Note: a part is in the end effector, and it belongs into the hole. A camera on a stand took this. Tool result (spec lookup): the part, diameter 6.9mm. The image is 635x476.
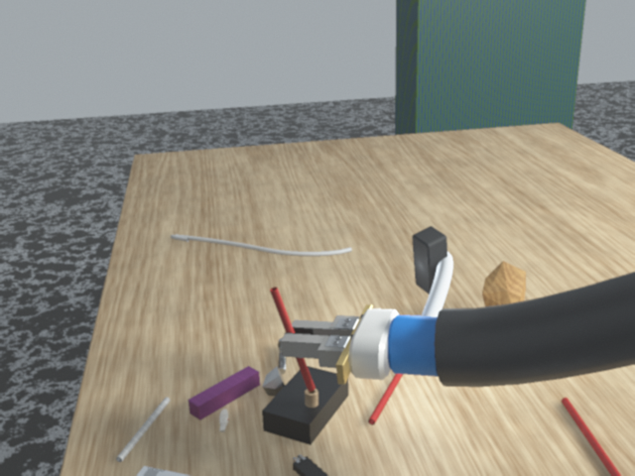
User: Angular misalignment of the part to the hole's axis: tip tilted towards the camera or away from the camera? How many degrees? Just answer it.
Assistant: 4.2 deg away

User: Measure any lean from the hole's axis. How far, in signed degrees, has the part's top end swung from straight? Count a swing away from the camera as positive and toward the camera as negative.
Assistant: -4.2°

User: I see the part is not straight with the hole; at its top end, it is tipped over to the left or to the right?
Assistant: It is tipped to the left.

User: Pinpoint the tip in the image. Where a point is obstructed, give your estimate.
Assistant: (311, 388)

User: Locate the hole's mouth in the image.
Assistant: (311, 391)

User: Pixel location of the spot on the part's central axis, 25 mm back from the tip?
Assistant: (303, 367)

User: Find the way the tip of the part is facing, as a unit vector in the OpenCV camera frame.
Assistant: [0.28, 0.85, 0.45]

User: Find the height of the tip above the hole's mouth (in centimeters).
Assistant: 0.1

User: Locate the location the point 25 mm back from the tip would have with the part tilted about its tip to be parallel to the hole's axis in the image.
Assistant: (310, 364)

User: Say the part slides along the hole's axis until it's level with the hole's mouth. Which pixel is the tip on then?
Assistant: (311, 390)
